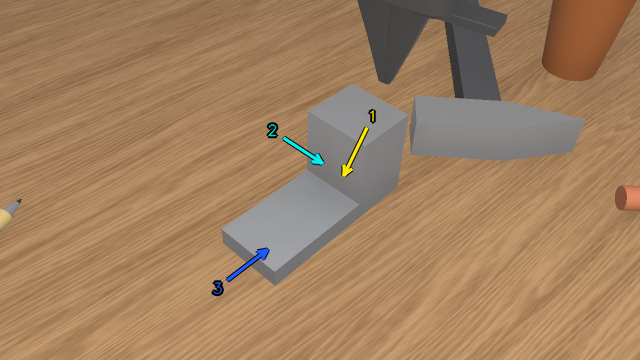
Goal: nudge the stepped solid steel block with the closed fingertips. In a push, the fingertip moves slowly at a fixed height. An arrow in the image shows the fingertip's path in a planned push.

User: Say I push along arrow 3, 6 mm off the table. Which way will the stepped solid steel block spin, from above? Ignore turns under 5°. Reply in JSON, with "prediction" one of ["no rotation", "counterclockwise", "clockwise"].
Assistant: {"prediction": "no rotation"}
